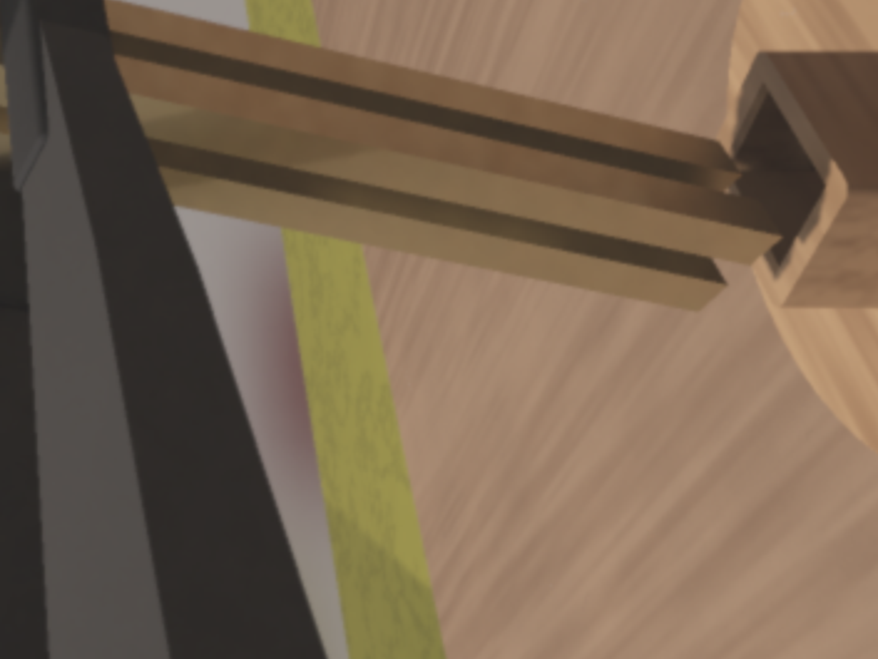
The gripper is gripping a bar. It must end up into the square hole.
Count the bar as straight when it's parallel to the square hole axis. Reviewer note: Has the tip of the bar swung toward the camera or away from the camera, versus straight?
The tip has swung 18° away from the camera.

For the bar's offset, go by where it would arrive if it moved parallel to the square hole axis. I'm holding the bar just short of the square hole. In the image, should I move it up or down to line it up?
up

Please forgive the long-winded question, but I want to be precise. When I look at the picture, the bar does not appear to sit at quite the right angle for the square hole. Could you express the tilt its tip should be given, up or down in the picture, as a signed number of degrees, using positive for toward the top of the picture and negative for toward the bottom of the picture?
+10°

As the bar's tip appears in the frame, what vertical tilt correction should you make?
Tip tilted up
